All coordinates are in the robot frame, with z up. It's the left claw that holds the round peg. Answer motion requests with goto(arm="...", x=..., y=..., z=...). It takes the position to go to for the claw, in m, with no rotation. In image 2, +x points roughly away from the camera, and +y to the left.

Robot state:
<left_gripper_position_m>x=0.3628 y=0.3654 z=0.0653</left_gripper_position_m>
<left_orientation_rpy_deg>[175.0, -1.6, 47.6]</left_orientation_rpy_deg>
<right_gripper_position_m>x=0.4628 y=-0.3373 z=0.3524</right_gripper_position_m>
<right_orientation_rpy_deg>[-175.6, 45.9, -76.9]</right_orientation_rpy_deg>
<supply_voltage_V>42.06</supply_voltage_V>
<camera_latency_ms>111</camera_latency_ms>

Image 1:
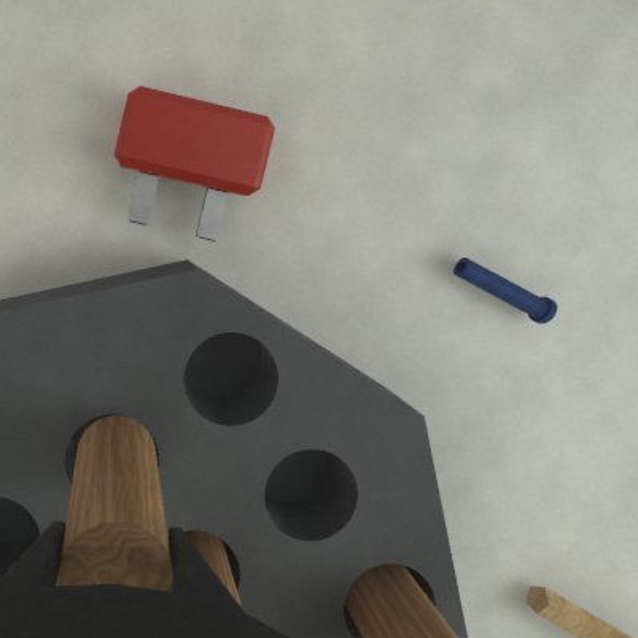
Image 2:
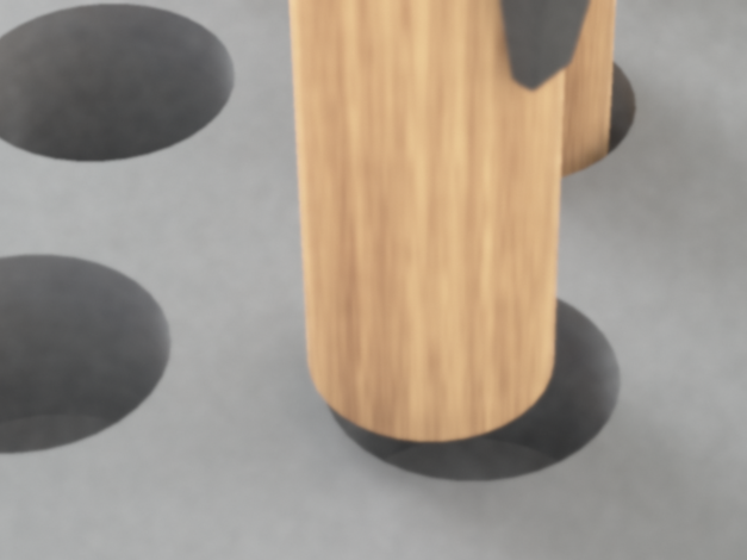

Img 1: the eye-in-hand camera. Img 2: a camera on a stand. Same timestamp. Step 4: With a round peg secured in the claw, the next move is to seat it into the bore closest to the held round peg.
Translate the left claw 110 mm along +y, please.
goto(arm="left", x=0.3628, y=0.4754, z=0.0653)

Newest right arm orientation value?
[-175.6, 45.9, -76.9]
